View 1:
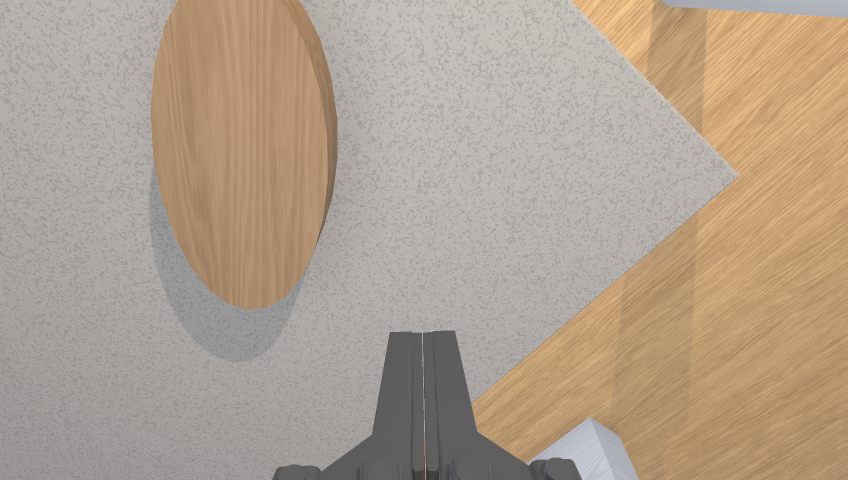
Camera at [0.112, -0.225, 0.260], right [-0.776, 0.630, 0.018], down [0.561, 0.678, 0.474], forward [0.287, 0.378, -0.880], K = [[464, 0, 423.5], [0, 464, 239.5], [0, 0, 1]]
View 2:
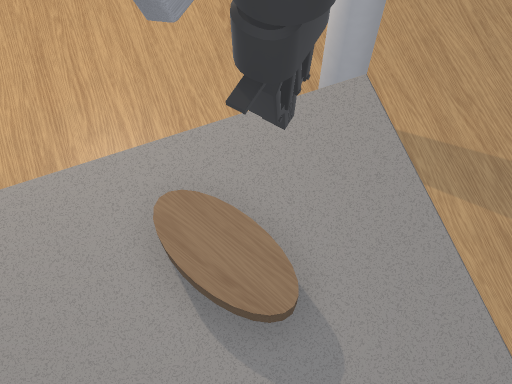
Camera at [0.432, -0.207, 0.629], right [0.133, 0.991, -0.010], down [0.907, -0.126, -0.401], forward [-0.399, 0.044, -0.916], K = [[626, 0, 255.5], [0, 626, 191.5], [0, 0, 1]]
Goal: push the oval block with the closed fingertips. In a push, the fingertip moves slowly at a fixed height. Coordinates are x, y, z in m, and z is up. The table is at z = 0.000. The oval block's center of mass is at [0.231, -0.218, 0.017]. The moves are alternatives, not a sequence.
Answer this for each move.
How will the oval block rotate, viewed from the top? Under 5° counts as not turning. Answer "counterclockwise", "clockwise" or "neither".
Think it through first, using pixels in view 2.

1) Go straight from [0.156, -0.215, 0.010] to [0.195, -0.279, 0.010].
Center of mass: [224, 255]
Path: [220, 191] to [163, 232]
Looking along the push, its line passes 0.062 m right of the center of mass.
Pushing on the right turns it counterclockwise.
Answer: counterclockwise

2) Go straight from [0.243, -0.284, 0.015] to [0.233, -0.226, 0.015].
Center of mass: [224, 255]
Path: [162, 275] to [218, 258]
The line of the push goes through the center of mass.
That leaves almost no lever to turn it.
Answer: neither
